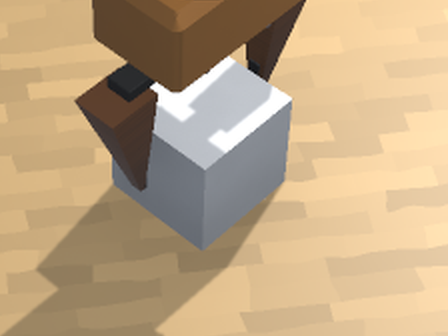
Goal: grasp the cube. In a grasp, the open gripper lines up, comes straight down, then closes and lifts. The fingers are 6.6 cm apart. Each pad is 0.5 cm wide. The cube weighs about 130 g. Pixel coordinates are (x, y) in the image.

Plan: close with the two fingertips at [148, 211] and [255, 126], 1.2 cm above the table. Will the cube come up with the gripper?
Yes.
